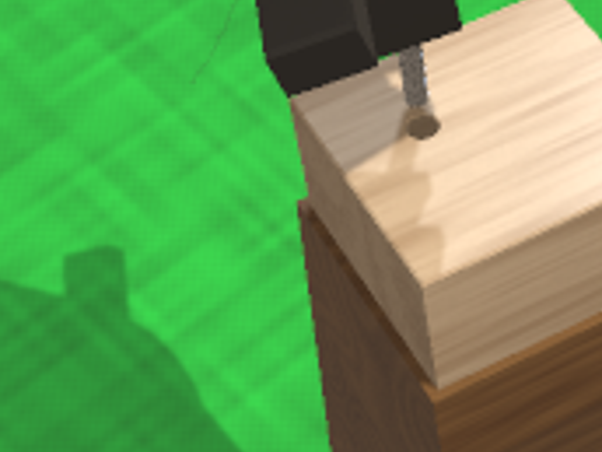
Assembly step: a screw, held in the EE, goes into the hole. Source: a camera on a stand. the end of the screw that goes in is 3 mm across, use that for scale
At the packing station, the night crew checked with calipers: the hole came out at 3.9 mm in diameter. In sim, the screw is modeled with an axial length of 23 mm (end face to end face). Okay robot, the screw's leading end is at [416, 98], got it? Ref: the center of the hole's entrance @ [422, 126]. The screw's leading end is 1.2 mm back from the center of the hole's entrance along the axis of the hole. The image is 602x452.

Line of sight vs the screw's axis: 43°
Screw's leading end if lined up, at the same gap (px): [421, 118]
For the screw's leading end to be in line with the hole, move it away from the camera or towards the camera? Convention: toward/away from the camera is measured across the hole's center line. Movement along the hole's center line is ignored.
Towards
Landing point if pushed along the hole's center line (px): [417, 106]
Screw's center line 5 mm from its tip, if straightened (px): [412, 68]
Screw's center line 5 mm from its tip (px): [412, 69]
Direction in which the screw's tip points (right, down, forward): [0.02, 0.62, 0.79]
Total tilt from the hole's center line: 3°
